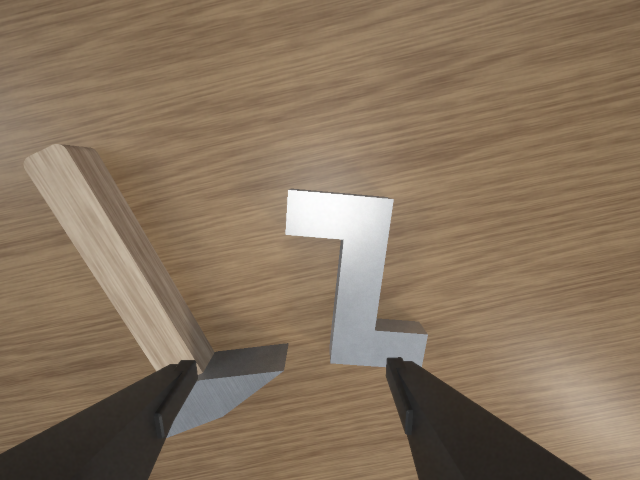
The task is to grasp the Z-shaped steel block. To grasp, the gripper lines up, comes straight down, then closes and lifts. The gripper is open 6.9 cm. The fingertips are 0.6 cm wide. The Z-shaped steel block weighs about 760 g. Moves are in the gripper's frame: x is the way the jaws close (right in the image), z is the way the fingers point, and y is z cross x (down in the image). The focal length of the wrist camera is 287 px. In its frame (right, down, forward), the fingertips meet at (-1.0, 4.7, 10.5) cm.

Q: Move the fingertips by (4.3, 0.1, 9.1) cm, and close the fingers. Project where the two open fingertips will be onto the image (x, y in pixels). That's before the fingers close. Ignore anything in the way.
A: (315, 280) and (417, 279)

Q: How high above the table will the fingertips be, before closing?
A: 1.3 cm

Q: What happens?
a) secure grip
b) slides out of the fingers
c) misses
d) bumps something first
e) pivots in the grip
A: a
